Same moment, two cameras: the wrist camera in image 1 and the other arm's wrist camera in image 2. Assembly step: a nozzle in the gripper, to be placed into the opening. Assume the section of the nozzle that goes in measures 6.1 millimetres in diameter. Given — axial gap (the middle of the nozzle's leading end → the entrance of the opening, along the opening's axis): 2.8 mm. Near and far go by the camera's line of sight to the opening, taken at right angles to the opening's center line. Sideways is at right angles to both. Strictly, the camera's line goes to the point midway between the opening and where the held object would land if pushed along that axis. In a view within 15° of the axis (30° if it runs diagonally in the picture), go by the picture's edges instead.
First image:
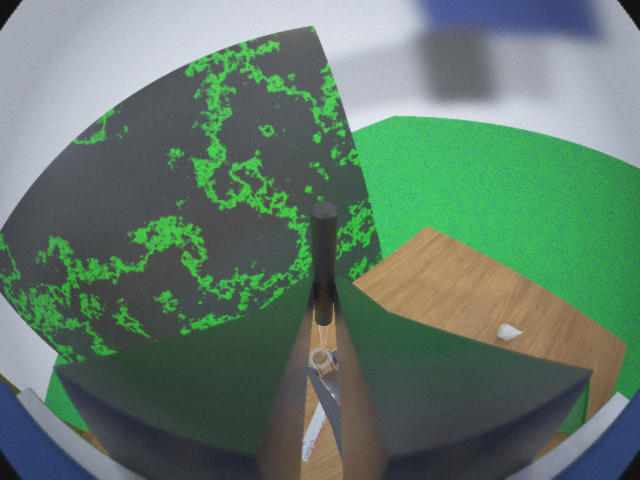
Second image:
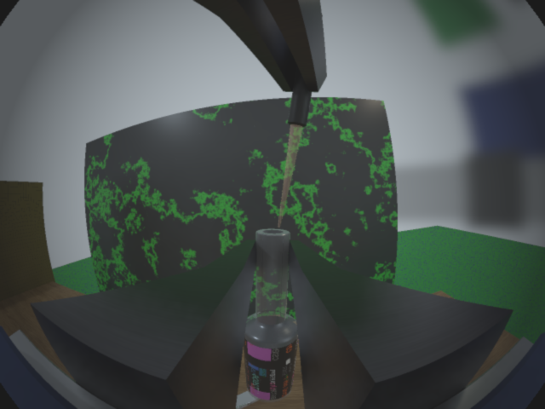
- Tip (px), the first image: (323, 354)
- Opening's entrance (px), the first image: (319, 357)
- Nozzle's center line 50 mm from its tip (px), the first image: (323, 322)
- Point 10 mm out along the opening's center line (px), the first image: (316, 351)
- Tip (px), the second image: (278, 227)
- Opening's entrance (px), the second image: (273, 231)
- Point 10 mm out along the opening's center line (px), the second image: (273, 213)
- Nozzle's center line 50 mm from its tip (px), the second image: (295, 131)
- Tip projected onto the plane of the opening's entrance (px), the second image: (278, 232)
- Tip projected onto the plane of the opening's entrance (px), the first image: (324, 356)
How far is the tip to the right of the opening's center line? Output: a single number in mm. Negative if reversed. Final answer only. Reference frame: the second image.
3.1
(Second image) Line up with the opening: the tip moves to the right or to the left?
Left
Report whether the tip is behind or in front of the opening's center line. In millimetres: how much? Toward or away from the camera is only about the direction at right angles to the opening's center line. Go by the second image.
In front, 1.1 mm
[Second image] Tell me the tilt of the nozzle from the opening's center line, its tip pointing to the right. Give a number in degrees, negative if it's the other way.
-8.3
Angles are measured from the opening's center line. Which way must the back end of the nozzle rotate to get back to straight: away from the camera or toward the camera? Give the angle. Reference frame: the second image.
Away from the camera, 12.1°
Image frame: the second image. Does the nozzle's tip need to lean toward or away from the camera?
It needs to lean toward the camera.
